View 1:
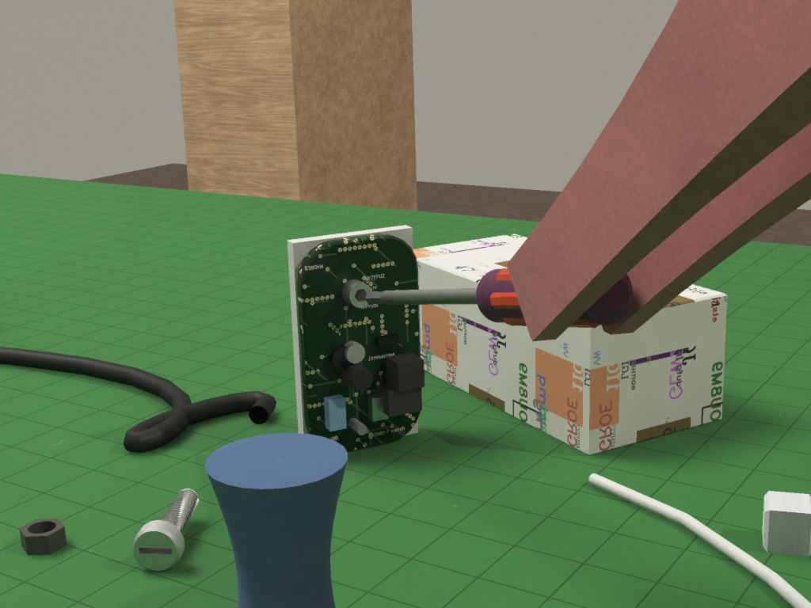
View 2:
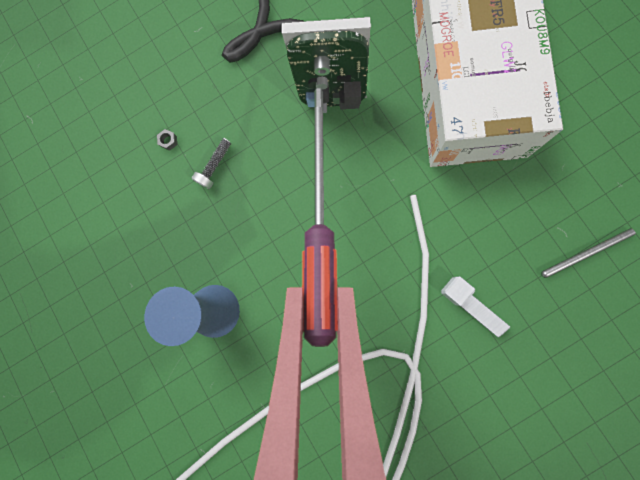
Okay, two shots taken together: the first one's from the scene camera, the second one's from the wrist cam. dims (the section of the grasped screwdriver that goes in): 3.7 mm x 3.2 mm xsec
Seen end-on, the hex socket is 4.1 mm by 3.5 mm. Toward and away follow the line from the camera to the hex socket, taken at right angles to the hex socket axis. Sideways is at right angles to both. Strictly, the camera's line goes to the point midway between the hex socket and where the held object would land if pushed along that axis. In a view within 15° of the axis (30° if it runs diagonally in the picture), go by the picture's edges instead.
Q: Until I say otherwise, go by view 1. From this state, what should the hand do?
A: Tilt the grasped screwdriver's rear end 11 degrees down in the image and 7 degrees away from the camera, pivoting on its leading end. Twist it 5 degrees counterclockwise, as seen from its rear end. Move the grasped screwdriver 0.6 mm down in the image and 2.3 mm away from the camera. Then slide it straight in.
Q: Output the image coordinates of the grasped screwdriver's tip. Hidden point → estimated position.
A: (370, 297)
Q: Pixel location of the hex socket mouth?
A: (361, 295)
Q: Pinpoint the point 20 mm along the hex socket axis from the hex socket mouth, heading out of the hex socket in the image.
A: (392, 311)
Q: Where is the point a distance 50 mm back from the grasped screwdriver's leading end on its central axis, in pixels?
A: (459, 296)
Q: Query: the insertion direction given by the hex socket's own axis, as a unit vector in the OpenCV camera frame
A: [-0.45, -0.22, 0.87]
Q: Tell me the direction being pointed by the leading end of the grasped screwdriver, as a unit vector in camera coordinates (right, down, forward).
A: [-0.43, 0.00, 0.90]
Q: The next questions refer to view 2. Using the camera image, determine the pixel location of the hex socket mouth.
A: (322, 71)
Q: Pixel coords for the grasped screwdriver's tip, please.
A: (318, 90)
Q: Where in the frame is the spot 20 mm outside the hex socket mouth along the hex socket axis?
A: (322, 113)
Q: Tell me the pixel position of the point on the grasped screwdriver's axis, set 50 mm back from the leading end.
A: (319, 191)
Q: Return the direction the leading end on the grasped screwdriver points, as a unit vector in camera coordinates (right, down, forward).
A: [-0.01, -0.94, 0.35]
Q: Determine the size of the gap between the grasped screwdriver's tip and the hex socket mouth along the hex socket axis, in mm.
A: 10.0 mm
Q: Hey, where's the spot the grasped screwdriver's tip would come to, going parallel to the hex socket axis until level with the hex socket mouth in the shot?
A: (318, 69)
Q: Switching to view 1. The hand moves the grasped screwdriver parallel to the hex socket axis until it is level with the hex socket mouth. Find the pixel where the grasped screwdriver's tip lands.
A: (355, 290)
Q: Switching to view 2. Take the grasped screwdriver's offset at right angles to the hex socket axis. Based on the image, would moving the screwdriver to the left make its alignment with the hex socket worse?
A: Yes
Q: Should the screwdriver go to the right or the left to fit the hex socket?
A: It should go to the right.
